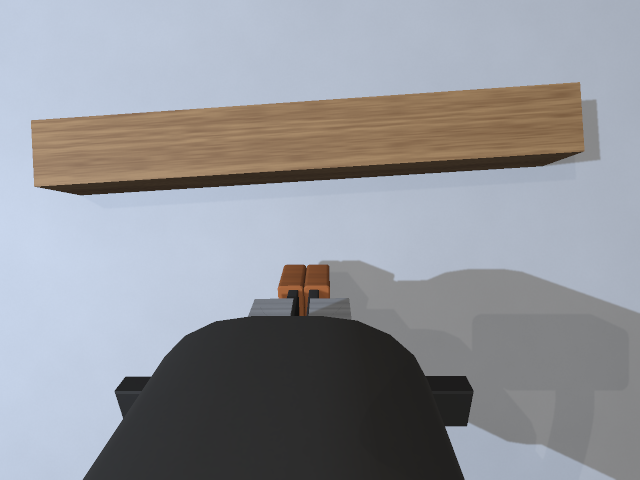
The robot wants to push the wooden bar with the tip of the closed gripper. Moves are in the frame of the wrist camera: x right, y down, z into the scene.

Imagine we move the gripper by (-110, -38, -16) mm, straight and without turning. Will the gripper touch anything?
No
